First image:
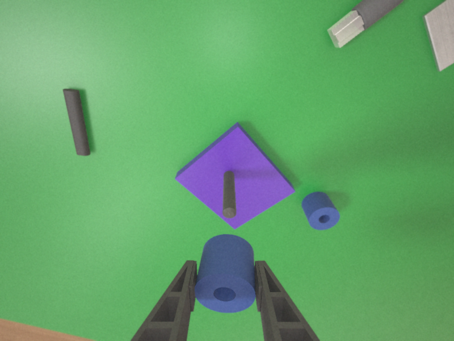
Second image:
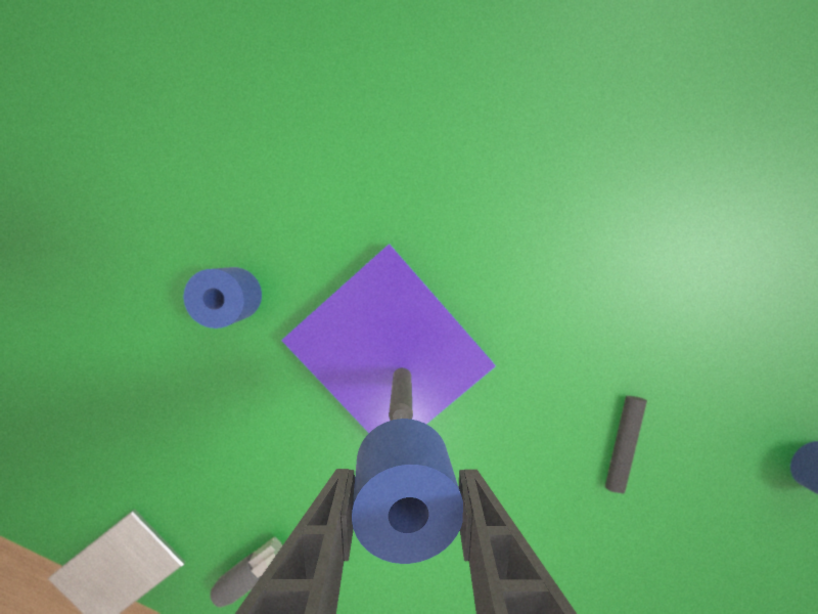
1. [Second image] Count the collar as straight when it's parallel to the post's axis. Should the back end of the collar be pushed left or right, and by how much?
Left, 4°

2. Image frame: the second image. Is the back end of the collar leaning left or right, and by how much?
Right, 4°

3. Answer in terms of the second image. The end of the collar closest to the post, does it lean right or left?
It leans left.

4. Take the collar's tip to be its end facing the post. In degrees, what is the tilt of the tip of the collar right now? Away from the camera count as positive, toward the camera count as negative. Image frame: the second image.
-3°

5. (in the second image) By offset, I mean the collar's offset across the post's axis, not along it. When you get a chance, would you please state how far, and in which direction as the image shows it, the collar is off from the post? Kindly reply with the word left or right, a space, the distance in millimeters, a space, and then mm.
right 0.9 mm

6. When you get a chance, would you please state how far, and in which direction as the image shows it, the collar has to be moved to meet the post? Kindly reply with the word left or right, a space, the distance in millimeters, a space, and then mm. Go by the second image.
left 0.9 mm
